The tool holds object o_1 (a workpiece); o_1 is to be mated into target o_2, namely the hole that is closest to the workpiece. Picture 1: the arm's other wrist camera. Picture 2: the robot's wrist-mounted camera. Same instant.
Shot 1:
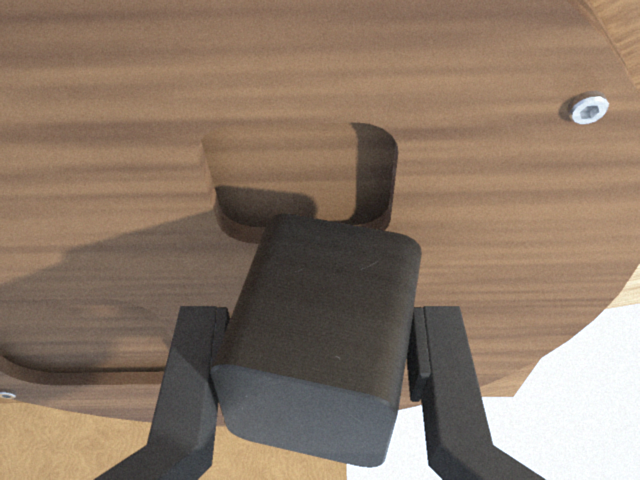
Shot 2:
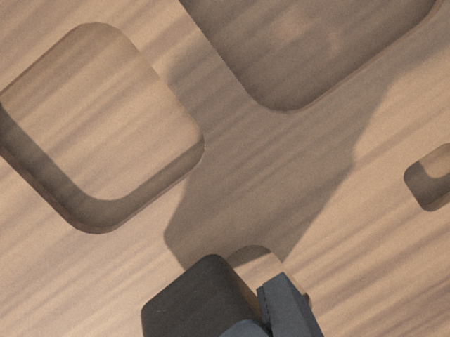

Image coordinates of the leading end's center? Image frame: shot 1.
x=341, y=270
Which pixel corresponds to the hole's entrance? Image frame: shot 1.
x=301, y=191
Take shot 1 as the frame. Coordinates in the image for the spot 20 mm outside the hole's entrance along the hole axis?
x=299, y=273
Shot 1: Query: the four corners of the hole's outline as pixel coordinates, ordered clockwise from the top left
x=188, y=126, x=402, y=121, x=388, y=241, x=224, y=244
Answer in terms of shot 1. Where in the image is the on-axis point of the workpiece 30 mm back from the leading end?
x=308, y=396
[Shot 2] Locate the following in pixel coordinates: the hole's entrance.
x=246, y=303
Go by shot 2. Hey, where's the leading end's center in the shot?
x=204, y=310
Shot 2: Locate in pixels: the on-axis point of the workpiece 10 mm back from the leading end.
x=211, y=329
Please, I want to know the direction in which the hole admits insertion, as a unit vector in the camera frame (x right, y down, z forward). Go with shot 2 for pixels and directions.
[-0.03, -0.32, 0.95]
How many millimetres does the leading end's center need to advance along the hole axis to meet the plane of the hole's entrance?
11 mm
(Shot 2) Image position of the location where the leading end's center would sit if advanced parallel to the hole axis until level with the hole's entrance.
x=204, y=290
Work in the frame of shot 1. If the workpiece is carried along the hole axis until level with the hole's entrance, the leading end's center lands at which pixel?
x=340, y=228
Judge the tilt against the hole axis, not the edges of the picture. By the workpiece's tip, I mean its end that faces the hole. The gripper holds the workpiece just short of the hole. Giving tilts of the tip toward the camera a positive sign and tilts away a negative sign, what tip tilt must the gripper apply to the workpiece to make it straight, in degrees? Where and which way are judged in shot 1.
+6°
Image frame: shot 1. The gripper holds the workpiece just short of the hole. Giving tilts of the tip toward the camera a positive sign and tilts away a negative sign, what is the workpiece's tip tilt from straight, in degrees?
-6°
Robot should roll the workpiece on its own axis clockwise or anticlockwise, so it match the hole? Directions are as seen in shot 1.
anticlockwise
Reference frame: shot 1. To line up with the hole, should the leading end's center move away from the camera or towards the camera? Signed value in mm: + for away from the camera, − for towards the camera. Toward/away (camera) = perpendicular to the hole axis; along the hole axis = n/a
-14
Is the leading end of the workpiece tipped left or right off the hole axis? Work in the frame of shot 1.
right
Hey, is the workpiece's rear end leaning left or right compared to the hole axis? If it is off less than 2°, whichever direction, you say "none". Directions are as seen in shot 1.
left
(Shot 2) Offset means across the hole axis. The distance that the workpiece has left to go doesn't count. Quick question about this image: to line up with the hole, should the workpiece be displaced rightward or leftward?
It should be displaced rightward.
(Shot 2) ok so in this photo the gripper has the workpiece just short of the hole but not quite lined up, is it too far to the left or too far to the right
too far to the left
